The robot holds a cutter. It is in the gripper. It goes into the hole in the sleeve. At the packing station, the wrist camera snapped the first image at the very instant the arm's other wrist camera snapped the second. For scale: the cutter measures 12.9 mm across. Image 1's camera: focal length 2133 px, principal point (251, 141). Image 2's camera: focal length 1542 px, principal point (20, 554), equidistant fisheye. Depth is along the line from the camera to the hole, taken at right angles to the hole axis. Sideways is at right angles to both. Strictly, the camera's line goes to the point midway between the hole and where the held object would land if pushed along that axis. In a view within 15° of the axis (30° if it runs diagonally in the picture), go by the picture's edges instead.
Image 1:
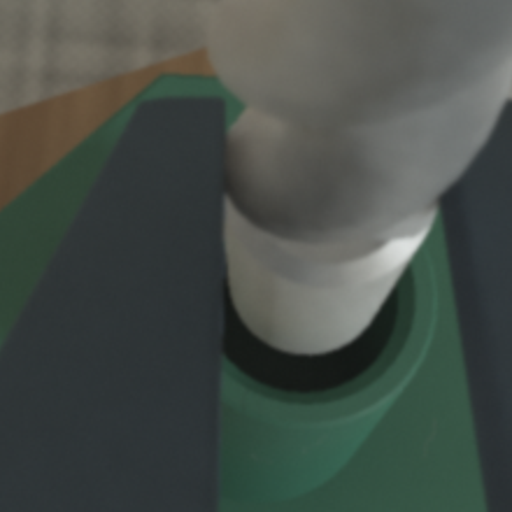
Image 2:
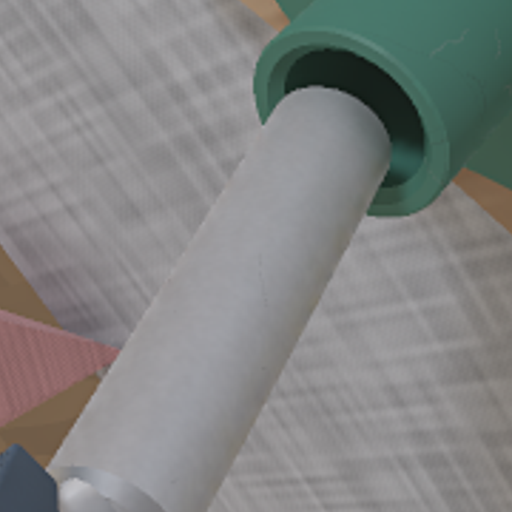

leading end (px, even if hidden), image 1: (306, 278)
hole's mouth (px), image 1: (302, 291)
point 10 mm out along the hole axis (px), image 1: (319, 257)
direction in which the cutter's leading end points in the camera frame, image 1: [0.00, 0.17, 0.99]
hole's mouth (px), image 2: (347, 126)
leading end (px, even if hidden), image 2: (334, 133)
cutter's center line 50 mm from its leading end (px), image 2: (132, 482)
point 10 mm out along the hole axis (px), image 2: (295, 179)
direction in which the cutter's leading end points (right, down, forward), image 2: [0.45, -0.73, 0.50]
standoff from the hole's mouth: 1.2 mm
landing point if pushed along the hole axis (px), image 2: (340, 127)
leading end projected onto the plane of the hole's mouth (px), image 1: (304, 282)

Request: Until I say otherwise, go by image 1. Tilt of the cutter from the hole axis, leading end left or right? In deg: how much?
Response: right, 1 deg

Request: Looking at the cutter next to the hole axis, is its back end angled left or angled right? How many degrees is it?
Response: left, 1 deg

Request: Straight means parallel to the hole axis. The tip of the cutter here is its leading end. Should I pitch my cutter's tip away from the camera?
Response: No.

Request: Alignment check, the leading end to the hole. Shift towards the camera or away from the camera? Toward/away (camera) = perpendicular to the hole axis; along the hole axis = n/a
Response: towards

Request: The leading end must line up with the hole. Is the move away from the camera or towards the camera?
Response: towards

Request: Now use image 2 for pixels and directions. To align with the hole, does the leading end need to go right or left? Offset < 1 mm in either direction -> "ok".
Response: ok
